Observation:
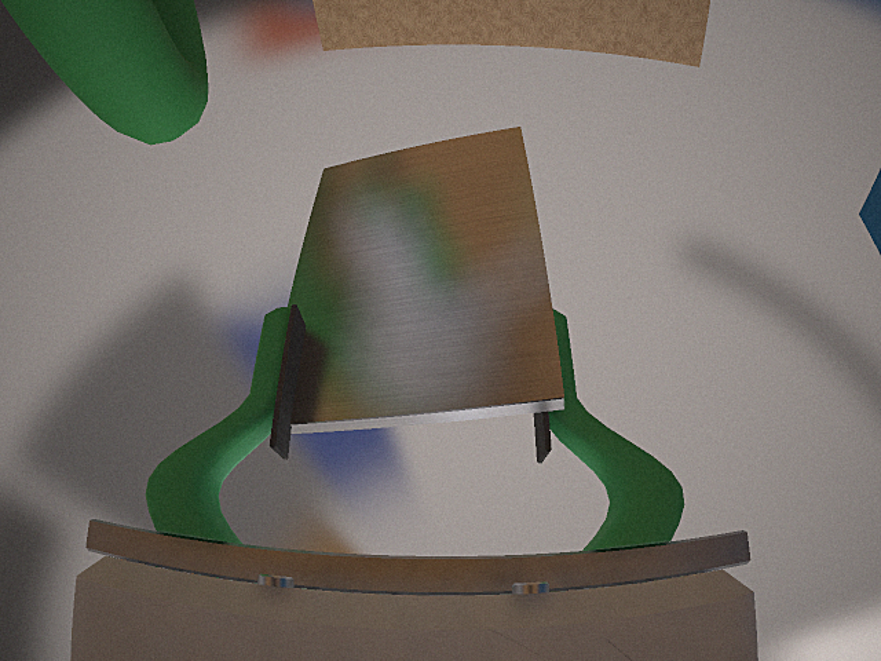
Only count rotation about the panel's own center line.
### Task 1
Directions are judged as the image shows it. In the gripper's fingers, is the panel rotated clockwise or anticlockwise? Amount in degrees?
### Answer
15° anticlockwise
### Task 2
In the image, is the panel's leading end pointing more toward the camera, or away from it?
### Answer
away
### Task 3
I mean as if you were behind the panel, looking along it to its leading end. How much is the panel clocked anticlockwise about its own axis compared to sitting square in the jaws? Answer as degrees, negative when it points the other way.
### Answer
15
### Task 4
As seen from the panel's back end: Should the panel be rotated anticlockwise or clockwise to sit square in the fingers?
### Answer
clockwise
